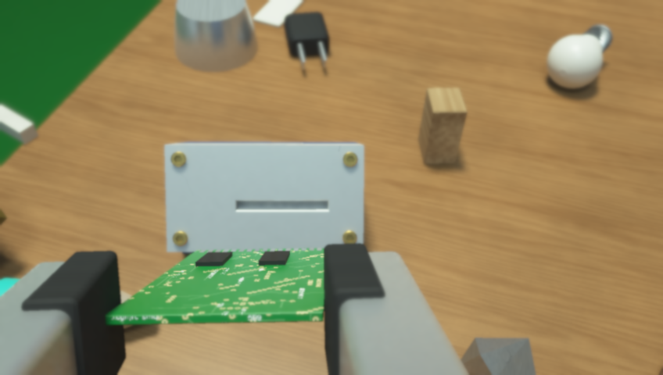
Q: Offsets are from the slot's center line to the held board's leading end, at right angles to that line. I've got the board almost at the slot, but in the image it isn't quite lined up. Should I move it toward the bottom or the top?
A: top
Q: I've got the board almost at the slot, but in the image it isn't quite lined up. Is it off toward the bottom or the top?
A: bottom
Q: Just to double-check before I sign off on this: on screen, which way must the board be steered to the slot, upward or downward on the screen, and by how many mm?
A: Upward, 1.4 mm
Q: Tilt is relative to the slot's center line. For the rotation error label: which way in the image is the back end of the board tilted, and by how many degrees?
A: Left, 2°
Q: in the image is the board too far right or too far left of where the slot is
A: too far left
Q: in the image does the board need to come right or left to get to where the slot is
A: right
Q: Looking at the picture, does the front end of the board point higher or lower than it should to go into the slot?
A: lower
